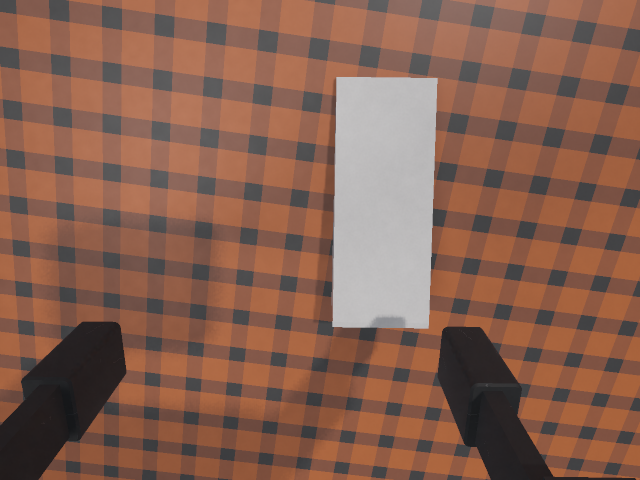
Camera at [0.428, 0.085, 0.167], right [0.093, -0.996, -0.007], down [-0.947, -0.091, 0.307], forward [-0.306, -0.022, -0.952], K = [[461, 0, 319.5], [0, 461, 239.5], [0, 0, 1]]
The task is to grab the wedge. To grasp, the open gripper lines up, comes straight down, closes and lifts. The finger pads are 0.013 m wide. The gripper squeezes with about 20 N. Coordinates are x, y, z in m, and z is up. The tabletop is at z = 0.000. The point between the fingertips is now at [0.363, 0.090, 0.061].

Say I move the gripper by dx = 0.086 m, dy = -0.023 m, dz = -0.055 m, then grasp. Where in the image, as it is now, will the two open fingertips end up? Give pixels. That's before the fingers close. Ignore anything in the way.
[257, 31] and [515, 34]

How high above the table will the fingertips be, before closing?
0.006 m

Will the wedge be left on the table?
Yes
